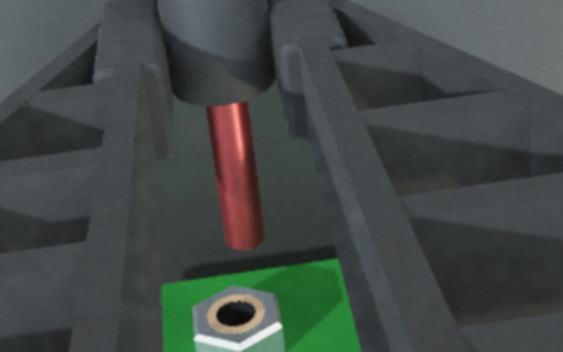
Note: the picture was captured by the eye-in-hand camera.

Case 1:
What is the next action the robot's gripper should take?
Shift the grasped connector 2.0 mm left and 0.5 mm away from the camera. Then push it straight in.
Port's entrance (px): (235, 313)
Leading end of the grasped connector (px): (245, 242)
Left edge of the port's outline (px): (215, 316)
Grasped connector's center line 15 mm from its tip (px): (227, 109)
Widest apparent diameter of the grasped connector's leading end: 28 px
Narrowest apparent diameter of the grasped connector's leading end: 16 px
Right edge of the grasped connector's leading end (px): (259, 239)
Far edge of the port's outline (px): (234, 300)
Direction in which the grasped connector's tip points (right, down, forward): [0.11, 0.91, 0.39]
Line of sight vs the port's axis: 51.2°
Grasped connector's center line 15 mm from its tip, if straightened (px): (227, 109)
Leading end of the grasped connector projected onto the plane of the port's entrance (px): (255, 314)
